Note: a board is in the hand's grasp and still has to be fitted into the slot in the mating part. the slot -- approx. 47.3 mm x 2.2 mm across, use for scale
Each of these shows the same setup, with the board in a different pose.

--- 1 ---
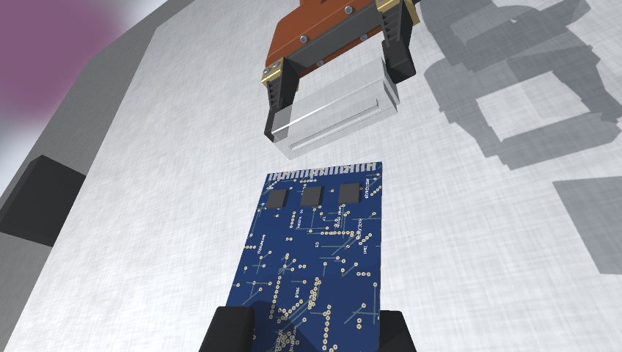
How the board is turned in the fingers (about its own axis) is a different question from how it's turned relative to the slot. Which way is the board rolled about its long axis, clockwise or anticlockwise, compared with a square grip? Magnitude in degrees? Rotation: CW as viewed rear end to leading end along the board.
anticlockwise, 20°
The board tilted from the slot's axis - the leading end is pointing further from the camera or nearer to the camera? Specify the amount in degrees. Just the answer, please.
nearer, 2°
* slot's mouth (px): [331, 129]
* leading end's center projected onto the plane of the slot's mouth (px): [323, 119]
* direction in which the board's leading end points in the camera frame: [0.17, -0.76, 0.62]

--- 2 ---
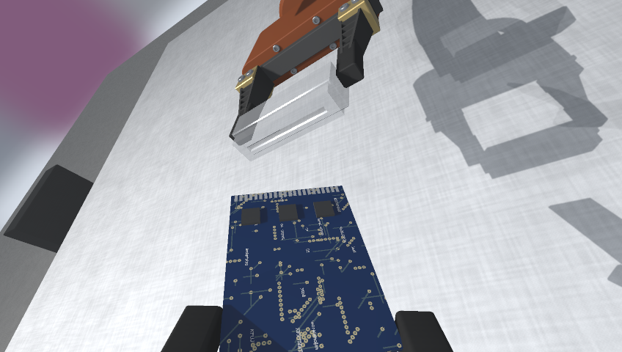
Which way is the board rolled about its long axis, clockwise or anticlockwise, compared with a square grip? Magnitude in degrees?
0°
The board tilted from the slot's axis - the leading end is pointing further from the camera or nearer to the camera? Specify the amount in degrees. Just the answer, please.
further, 13°
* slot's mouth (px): [284, 130]
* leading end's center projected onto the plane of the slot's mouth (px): [297, 139]
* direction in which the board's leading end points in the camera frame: [-0.15, -0.58, 0.80]

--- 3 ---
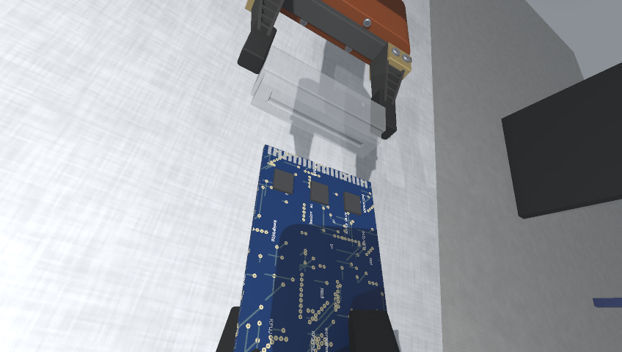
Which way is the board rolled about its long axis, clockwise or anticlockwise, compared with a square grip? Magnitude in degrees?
clockwise, 28°
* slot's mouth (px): [317, 124]
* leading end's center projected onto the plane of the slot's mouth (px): [327, 120]
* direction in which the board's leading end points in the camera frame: [0.02, -0.79, 0.61]

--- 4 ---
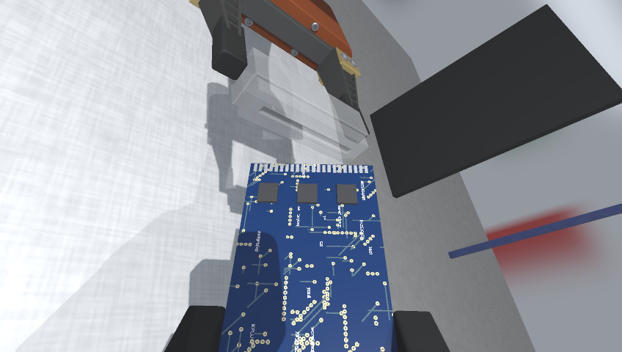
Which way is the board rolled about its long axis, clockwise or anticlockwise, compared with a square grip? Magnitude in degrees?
0°
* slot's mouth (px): [310, 133]
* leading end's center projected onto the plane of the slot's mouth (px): [304, 137]
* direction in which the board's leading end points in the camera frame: [0.02, -0.79, 0.61]

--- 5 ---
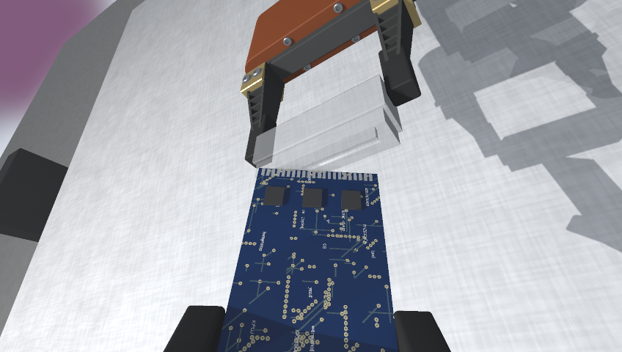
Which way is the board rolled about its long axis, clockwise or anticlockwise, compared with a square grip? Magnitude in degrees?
0°
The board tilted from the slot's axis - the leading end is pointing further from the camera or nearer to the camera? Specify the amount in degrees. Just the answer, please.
further, 4°
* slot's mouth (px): [322, 162]
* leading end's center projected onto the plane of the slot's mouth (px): [317, 165]
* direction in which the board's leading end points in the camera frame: [0.07, -0.74, 0.67]

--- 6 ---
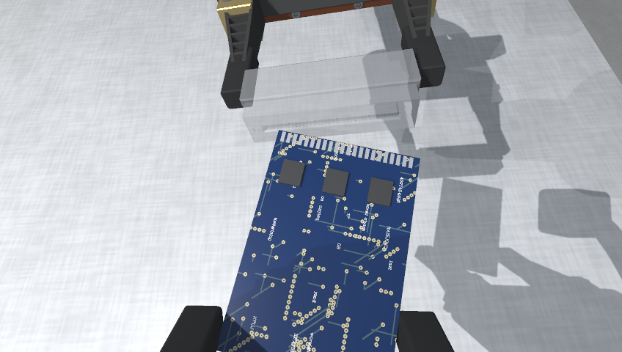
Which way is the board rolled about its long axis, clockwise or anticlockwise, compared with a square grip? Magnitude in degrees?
anticlockwise, 2°
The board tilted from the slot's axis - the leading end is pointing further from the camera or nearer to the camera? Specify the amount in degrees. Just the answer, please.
nearer, 14°
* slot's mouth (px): [329, 122]
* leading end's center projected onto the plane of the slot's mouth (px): [345, 120]
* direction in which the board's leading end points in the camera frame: [0.23, -0.93, 0.29]

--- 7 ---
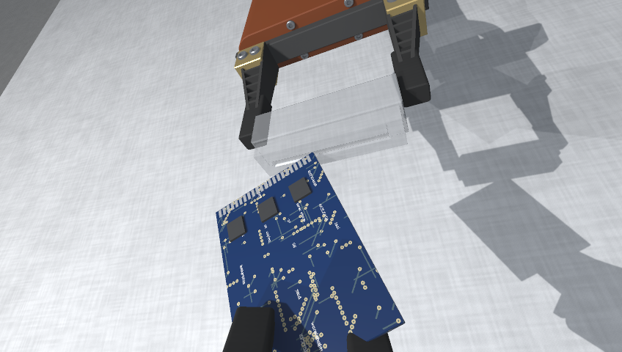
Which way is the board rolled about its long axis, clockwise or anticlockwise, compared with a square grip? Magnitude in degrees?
anticlockwise, 27°
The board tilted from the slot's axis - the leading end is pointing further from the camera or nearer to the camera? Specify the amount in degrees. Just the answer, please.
further, 10°
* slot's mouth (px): [328, 151]
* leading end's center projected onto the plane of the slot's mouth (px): [266, 165]
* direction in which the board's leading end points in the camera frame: [-0.32, -0.65, 0.69]

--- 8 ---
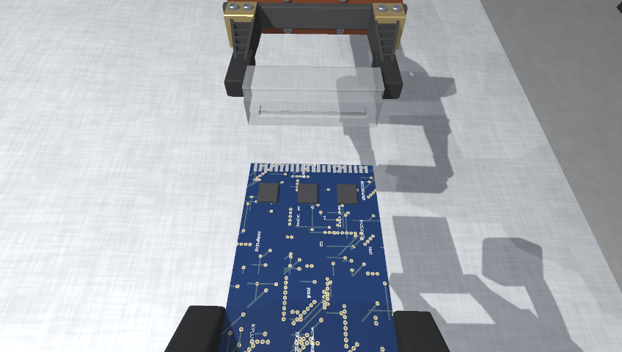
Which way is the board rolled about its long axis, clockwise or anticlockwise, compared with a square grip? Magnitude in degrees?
0°
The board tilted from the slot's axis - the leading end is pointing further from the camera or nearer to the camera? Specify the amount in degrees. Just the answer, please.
0°
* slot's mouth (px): [312, 114]
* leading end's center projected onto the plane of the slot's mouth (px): [312, 114]
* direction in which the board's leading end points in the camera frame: [0.02, -0.79, 0.61]
